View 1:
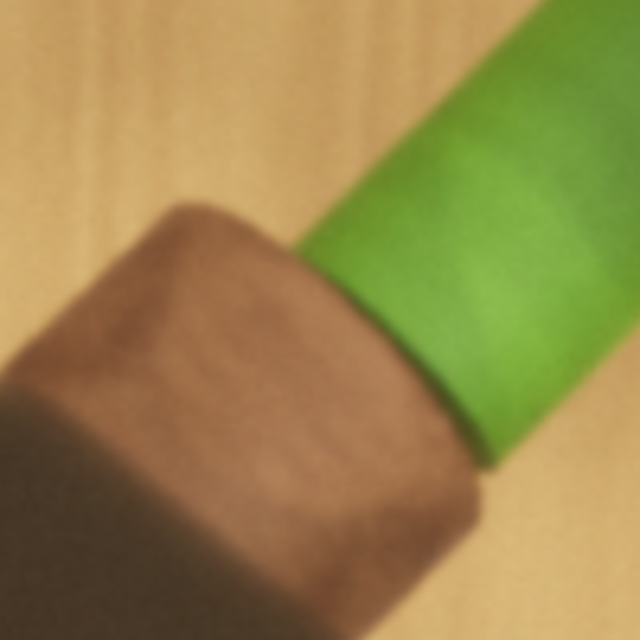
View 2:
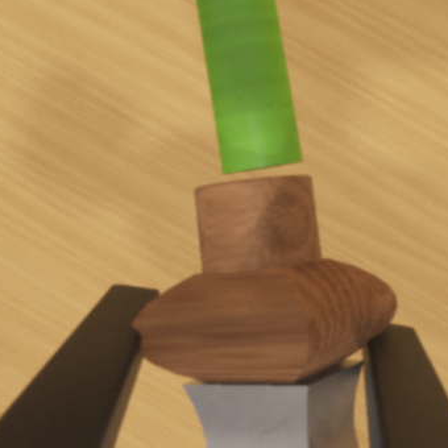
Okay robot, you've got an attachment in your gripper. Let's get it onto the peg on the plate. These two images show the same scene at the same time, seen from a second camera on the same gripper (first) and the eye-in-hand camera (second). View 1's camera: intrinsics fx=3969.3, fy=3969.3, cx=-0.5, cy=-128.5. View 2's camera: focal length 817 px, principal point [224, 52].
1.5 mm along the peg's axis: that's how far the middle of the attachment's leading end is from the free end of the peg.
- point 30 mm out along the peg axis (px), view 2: [303, 413]
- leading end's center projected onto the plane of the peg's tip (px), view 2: [250, 170]
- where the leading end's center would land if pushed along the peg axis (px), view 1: [358, 331]
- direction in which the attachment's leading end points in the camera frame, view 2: [-0.11, -0.97, 0.21]
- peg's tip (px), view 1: [386, 364]
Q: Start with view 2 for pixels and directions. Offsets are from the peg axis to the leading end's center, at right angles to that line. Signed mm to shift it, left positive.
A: -2 mm
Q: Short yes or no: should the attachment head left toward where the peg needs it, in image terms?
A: No
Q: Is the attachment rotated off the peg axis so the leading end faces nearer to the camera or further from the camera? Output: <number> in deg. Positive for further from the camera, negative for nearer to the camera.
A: 3
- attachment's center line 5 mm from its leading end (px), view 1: [226, 458]
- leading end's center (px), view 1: [328, 360]
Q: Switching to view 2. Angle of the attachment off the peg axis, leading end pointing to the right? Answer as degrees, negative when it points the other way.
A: 3
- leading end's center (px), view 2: [252, 181]
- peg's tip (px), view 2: [263, 168]
